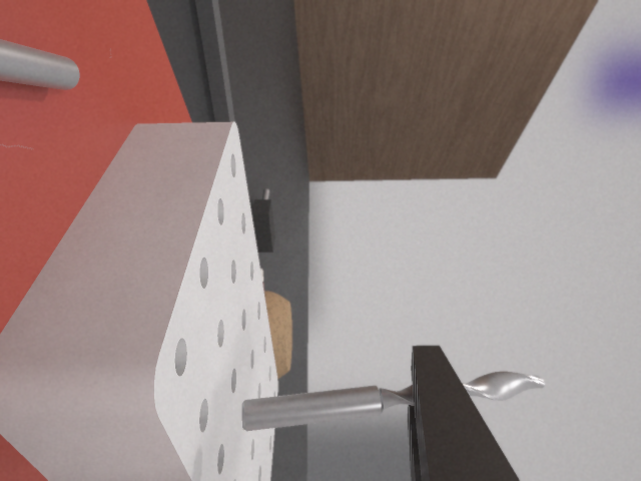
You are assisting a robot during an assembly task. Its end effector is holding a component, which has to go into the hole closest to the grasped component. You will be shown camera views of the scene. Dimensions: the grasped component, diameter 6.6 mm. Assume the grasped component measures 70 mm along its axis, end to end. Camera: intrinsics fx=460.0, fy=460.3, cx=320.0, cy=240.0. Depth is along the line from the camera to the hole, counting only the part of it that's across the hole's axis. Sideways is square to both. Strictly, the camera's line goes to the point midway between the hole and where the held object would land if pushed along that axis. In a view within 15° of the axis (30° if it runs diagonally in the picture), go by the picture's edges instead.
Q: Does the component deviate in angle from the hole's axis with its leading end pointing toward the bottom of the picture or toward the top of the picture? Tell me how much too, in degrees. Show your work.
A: Leading end at [242, 415]
50 mm back along its center line: [457, 390]
If it were straight, that would be at [468, 414]
The difference has a component of 24.1 px toward the top of the picture
At about 4.69 px/mm, that's 24.1 / 4.69 = 5.1 mm
Its rear end leans asin(5.1 / 50) = 6° that way, so its leading end points toward the bottom of the picture
=> 6° down

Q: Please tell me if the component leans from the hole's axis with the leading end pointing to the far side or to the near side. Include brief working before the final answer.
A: If it were straight, the component would be seen about 80° from end-on
It's seen about 86° from end-on
Its rear end leans 86 - 80 = 6° to the far side, so its leading end points to the near side
=> Near side
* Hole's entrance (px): [204, 415]
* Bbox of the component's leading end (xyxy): [241, 403, 243, 428]
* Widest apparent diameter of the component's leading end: 25 px
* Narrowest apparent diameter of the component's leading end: 2 px
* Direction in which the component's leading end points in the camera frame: [-0.99, 0.07, -0.11]
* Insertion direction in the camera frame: [-1.00, 0.01, 0.02]
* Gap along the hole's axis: 8.7 mm
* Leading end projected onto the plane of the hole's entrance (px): [204, 416]
